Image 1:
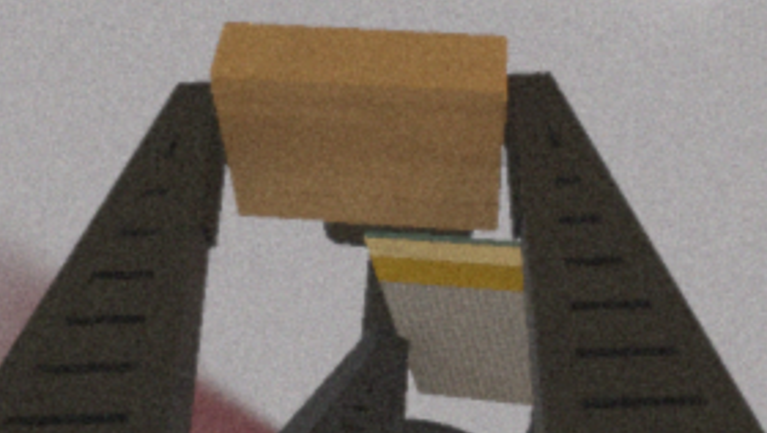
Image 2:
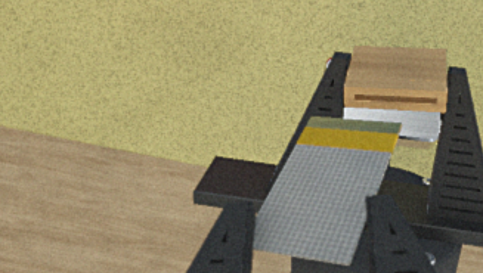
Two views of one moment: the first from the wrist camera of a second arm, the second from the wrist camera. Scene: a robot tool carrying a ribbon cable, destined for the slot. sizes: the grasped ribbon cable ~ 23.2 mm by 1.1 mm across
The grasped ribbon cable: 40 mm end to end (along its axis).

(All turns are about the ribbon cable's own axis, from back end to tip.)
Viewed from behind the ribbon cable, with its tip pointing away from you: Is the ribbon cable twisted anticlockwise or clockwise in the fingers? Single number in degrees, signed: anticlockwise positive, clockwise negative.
10

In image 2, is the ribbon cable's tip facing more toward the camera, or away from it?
away
